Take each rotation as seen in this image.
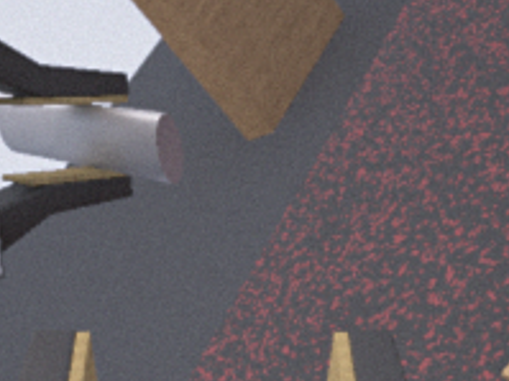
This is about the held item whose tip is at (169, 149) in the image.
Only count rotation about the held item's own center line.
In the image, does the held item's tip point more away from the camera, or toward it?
toward
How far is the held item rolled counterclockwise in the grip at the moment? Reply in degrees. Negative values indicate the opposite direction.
16
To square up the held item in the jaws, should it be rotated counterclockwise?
no
